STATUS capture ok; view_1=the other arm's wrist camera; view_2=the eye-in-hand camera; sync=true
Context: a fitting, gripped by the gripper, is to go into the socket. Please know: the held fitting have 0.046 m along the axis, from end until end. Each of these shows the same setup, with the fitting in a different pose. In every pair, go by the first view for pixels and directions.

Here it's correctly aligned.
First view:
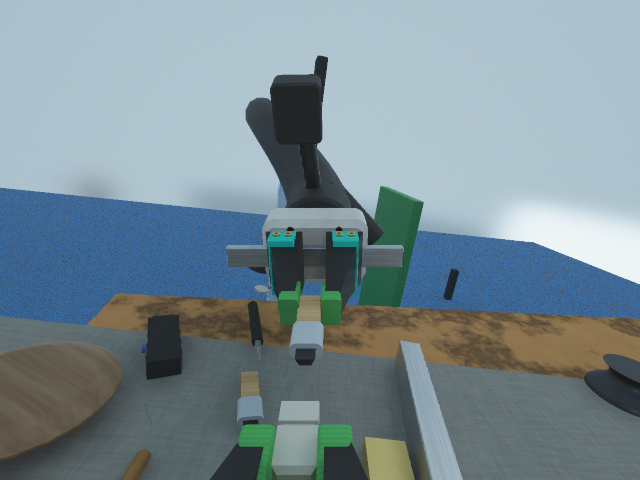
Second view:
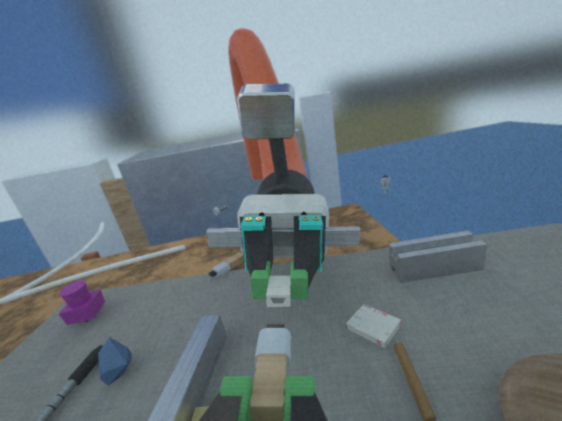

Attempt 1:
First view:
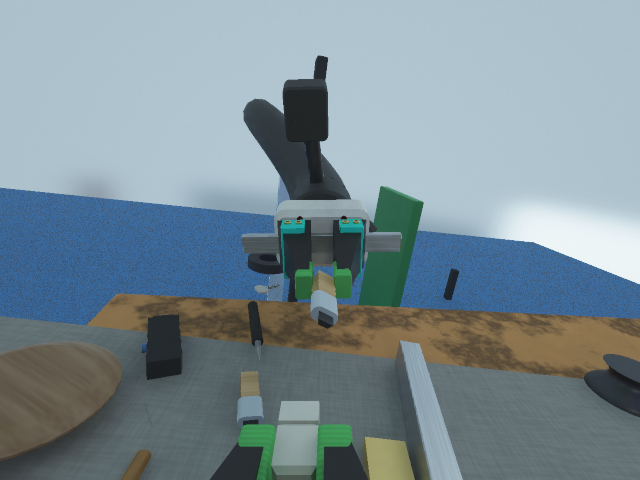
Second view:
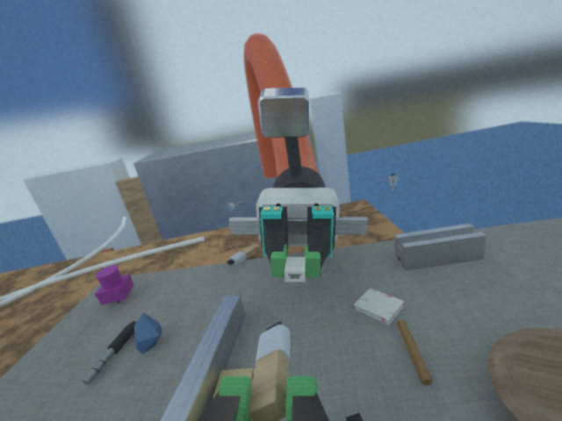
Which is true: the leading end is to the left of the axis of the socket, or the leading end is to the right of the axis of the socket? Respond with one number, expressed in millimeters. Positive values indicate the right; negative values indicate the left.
8.0
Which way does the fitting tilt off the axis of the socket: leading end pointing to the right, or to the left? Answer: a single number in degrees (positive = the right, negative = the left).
2
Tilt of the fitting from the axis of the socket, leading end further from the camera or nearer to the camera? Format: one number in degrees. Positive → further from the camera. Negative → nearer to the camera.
0
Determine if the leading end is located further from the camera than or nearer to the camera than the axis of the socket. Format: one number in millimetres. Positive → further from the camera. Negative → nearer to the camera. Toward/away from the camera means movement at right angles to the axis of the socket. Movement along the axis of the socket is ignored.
0.6
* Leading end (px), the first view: (324,324)

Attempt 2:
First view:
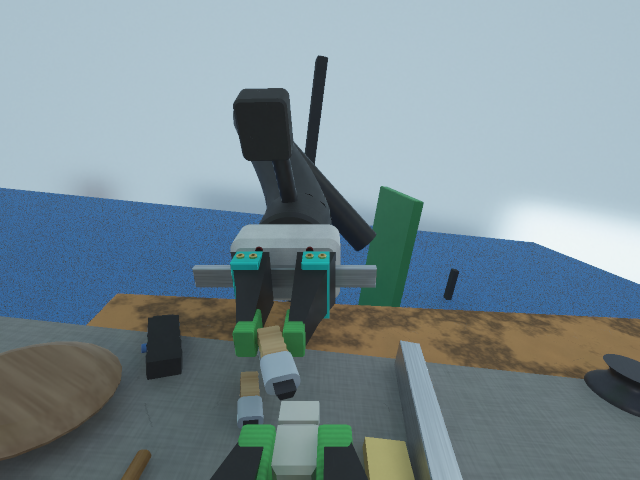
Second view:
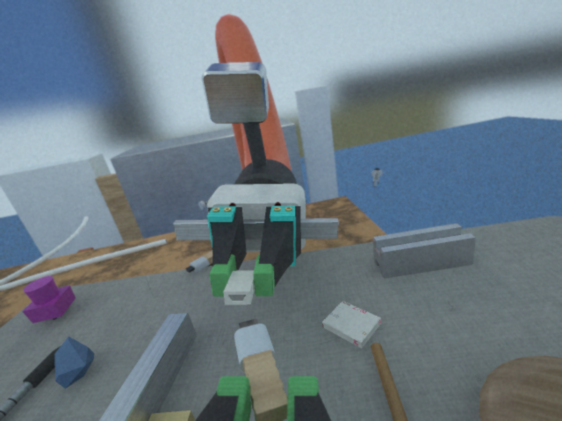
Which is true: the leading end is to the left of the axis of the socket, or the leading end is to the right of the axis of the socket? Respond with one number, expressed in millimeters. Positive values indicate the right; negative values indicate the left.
-5.9
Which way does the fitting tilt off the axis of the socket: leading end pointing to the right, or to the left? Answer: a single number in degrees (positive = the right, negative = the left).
18
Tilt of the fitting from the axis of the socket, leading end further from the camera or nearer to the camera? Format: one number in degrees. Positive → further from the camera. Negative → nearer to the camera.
-8
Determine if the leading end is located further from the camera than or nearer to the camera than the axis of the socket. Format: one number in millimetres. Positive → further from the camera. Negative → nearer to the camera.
7.4
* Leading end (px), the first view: (286,395)

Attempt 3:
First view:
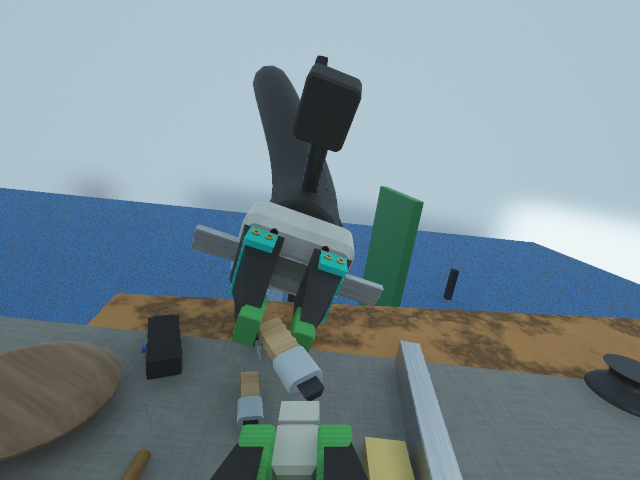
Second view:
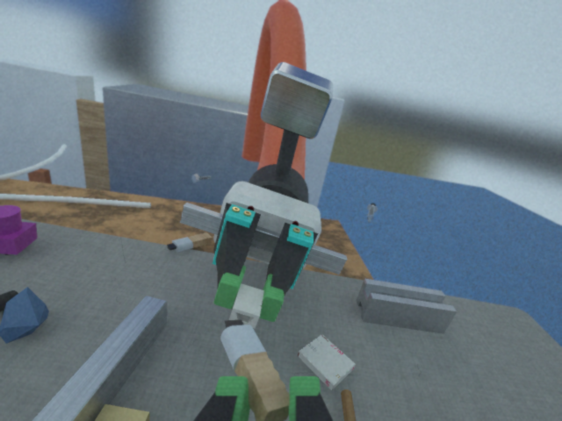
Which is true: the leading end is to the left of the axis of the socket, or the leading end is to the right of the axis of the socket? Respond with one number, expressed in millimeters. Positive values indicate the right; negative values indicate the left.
5.0
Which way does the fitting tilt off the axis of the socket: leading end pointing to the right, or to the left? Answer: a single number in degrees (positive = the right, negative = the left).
32
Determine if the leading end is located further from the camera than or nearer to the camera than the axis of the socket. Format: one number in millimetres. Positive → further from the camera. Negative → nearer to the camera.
-0.4
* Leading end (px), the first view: (315,396)

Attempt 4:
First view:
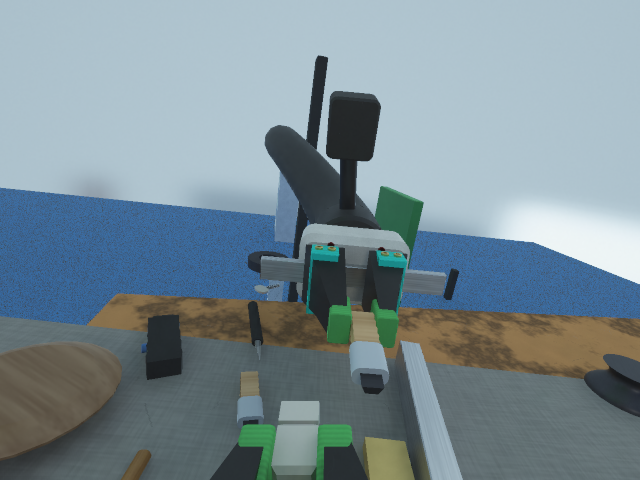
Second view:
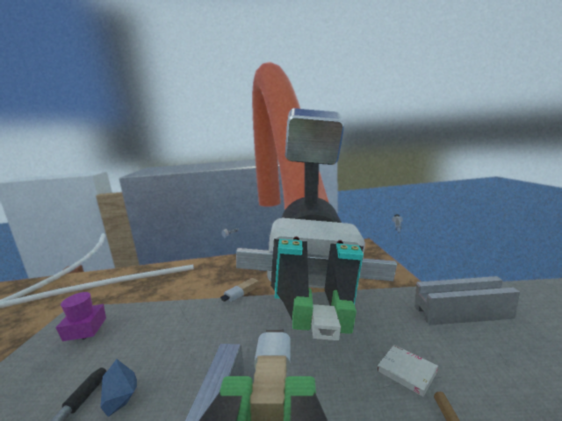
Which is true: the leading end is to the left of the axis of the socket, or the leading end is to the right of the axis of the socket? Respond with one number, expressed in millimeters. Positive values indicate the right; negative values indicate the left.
26.5
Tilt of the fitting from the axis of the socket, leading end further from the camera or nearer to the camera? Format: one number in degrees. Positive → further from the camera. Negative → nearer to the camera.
-1
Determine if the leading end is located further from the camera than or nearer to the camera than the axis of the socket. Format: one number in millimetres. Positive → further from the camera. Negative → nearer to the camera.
-1.0
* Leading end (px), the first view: (372,390)

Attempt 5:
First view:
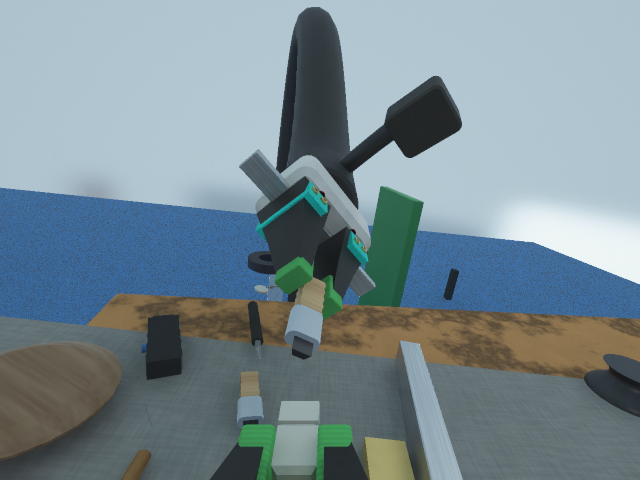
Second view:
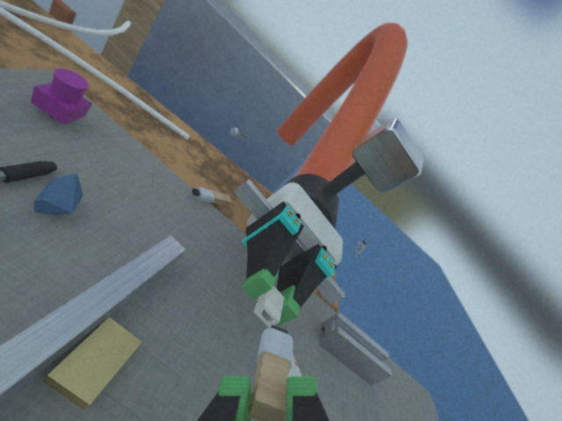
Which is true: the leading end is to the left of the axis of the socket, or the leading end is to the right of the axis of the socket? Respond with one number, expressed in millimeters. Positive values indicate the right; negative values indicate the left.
-2.4
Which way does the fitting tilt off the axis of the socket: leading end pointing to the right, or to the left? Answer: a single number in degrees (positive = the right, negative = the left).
-3
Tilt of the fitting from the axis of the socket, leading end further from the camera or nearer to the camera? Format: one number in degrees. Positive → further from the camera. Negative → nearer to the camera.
7
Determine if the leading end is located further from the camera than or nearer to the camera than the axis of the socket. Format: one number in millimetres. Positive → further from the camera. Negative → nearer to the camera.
-10.1
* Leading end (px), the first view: (299,355)
